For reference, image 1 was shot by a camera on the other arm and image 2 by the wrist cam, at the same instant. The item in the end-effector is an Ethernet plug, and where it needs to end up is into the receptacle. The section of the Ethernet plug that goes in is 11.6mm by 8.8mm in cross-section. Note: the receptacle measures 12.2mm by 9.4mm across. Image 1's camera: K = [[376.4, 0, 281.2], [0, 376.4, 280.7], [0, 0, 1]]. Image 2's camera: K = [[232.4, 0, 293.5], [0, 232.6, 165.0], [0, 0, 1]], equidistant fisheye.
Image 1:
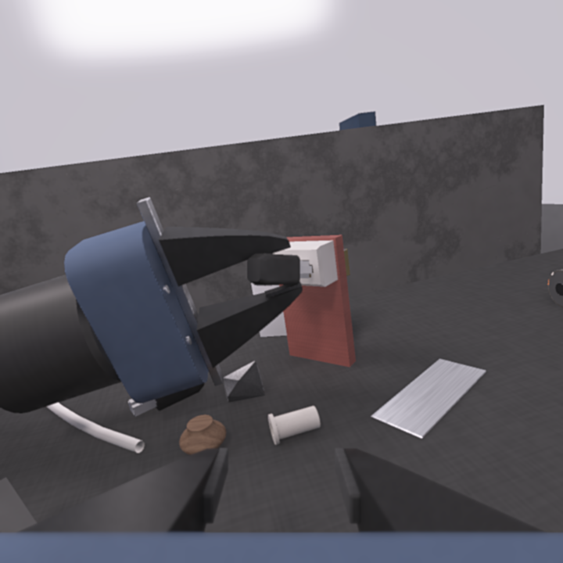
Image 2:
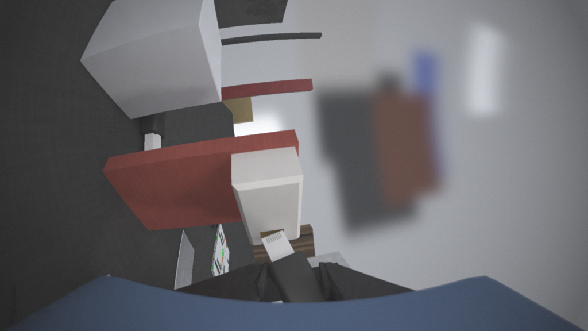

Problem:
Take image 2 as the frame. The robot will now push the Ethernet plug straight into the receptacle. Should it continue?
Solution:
No. Tilt the Ethernet plug's tail end 15 degrees left, pivoting on its tip. Move the Ethernet plug 1 mm closer to the camera. Then guide it straight in.
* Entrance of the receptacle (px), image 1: (305, 268)
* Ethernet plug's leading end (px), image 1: (305, 269)
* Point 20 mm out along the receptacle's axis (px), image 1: (288, 276)
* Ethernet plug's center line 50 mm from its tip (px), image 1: (254, 269)
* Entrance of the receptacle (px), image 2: (272, 233)
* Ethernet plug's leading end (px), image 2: (272, 237)
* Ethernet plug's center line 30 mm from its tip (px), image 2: (299, 288)
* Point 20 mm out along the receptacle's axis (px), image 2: (278, 270)
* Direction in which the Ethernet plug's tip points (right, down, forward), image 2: [-0.44, -0.64, 0.63]
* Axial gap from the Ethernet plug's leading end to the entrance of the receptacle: 2 mm
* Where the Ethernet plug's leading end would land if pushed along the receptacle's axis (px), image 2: (272, 234)
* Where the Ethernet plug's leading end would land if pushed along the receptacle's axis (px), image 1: (306, 268)
